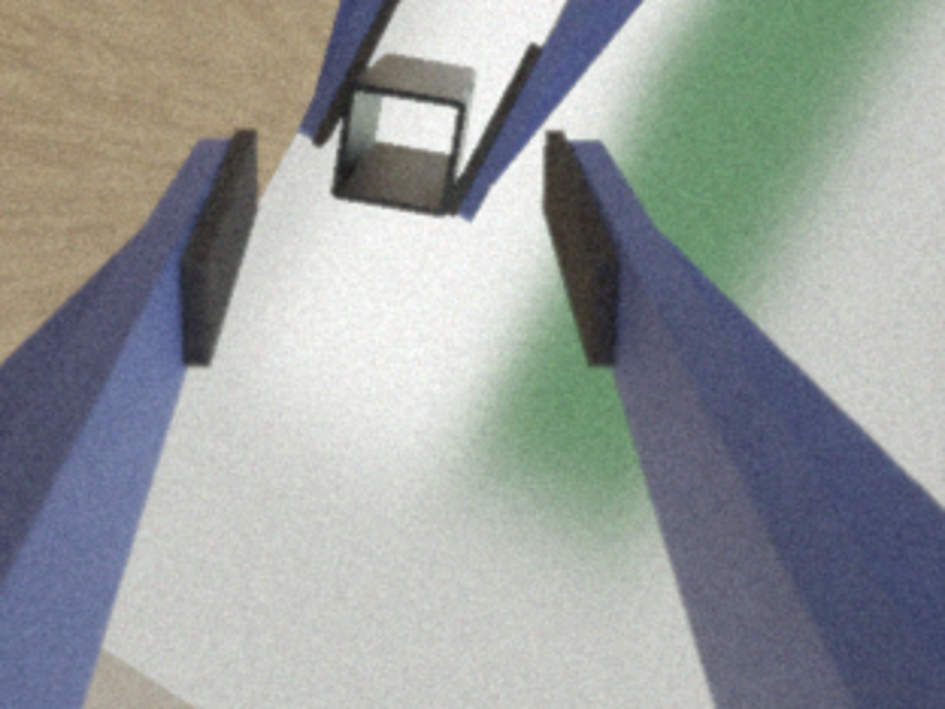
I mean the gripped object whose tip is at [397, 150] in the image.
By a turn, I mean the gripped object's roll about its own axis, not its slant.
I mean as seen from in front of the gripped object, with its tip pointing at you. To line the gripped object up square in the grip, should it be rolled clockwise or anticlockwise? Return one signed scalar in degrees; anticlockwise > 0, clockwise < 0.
-18
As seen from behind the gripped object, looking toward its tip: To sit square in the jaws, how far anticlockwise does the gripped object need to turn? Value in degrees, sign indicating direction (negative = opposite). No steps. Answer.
18
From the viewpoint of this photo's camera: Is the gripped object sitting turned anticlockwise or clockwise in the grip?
Anticlockwise
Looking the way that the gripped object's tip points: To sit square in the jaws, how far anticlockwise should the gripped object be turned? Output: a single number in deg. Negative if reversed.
18
